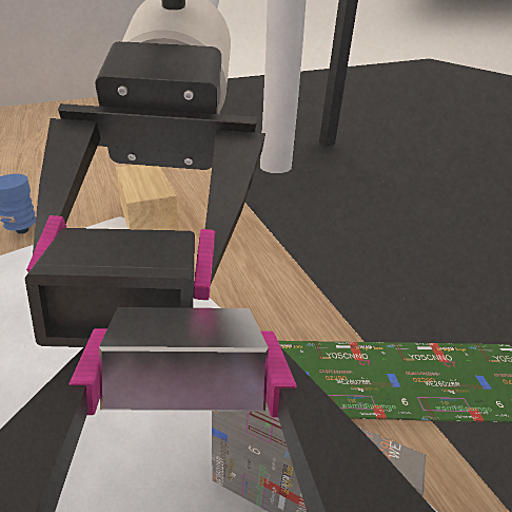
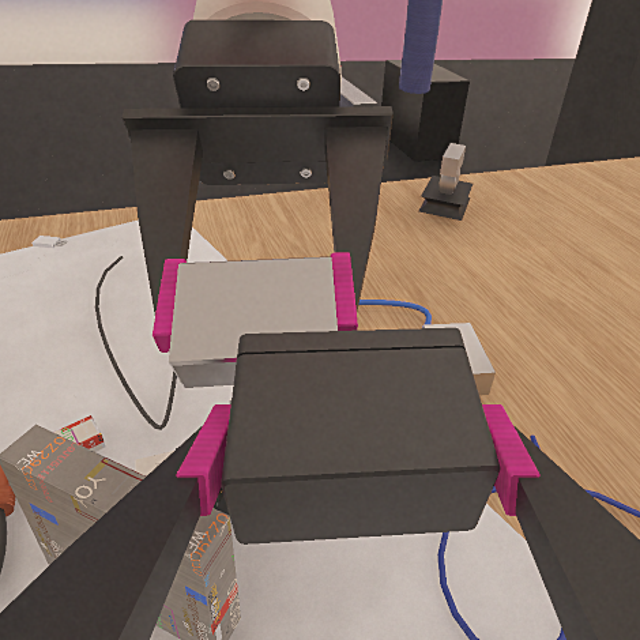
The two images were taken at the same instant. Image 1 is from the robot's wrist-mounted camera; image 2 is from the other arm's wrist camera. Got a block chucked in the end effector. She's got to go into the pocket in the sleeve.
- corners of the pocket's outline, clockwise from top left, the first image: (38, 285), (180, 289), (180, 341), (46, 337)
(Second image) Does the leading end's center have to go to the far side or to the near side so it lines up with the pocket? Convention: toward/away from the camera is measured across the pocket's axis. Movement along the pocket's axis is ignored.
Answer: near side
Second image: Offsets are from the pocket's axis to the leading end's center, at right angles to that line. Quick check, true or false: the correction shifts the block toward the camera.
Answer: True
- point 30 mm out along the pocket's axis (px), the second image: (344, 294)
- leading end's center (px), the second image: (258, 372)
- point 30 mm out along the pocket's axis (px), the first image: (90, 376)
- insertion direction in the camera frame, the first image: [0.03, -0.41, 0.91]
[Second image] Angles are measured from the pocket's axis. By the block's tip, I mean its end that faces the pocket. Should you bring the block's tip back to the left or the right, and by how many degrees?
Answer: The left, 3°
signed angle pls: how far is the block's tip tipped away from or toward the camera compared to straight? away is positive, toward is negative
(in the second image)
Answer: +16°
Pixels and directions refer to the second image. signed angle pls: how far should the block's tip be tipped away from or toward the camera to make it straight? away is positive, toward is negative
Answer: -16°
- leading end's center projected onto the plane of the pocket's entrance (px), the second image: (257, 381)
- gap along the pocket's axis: 3.2 mm
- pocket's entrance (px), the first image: (111, 313)
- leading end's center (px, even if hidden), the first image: (183, 332)
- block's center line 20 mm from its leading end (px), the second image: (258, 311)
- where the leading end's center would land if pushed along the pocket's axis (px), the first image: (183, 326)
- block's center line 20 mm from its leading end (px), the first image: (183, 358)
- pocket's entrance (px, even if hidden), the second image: (350, 368)
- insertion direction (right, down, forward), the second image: [0.07, 0.66, -0.75]
